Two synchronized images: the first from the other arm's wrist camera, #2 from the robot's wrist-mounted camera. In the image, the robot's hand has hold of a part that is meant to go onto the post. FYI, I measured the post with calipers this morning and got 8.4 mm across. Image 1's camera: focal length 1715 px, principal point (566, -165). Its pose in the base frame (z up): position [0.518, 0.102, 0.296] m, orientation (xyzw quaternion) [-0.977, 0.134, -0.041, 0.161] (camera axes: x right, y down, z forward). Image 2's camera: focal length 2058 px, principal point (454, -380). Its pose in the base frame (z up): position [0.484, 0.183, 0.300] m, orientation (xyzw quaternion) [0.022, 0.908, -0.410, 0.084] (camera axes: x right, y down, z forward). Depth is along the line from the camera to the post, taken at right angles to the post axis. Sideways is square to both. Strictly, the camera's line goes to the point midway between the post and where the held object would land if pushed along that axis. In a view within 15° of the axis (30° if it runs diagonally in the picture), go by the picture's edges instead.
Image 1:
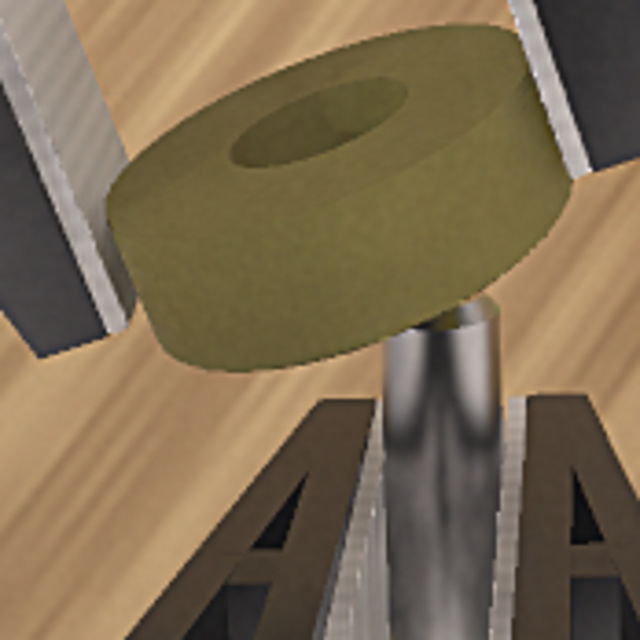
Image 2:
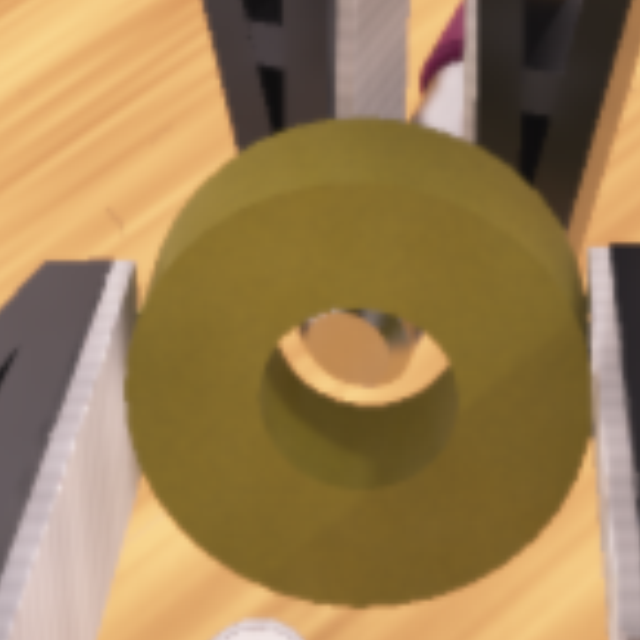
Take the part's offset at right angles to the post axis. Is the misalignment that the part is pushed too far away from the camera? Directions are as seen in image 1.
No
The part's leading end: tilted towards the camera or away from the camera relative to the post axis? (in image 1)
Away
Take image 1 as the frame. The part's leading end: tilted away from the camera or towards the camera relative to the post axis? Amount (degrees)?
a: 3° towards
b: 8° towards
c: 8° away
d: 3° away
c
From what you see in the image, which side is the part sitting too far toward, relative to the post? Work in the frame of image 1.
The left
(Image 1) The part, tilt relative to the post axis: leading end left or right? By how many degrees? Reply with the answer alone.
Right, 17°
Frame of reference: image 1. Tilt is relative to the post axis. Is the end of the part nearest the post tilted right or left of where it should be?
right
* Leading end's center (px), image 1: (367, 245)
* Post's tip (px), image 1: (439, 294)
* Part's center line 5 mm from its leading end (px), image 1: (340, 177)
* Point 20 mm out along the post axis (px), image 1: (430, 9)
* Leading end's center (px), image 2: (367, 319)
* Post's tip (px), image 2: (348, 349)
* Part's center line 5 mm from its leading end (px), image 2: (362, 362)
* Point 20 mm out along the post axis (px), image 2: (231, 570)
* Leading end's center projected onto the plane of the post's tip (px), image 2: (398, 261)
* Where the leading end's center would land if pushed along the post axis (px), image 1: (369, 335)
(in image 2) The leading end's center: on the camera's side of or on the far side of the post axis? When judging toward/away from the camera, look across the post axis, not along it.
Camera's side
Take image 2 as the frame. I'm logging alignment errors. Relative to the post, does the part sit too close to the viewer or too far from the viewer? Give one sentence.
It sits too close to the viewer.
